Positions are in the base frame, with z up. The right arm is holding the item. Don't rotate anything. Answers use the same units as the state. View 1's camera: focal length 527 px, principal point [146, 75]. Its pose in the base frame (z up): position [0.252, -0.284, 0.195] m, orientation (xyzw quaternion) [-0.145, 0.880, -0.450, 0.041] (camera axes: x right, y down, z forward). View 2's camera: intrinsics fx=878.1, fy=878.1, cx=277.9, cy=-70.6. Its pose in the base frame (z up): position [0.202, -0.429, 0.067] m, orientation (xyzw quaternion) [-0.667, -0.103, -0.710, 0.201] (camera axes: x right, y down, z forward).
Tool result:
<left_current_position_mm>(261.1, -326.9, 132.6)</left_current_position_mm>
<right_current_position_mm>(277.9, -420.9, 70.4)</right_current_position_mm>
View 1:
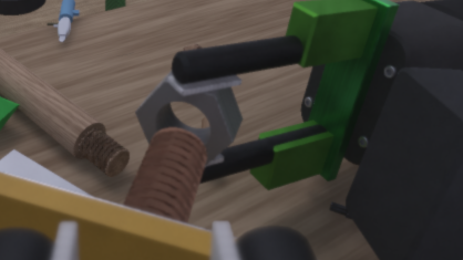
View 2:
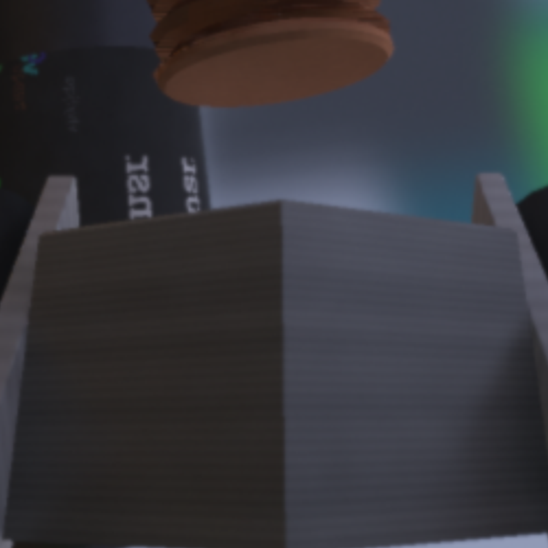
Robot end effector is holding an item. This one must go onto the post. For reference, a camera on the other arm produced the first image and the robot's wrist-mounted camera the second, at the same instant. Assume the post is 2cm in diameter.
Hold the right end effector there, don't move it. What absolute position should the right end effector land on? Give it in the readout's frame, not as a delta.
(277.9, -420.9, 70.4)
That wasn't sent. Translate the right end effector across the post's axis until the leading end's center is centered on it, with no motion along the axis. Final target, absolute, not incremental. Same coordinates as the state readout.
(276.0, -420.9, 72.3)
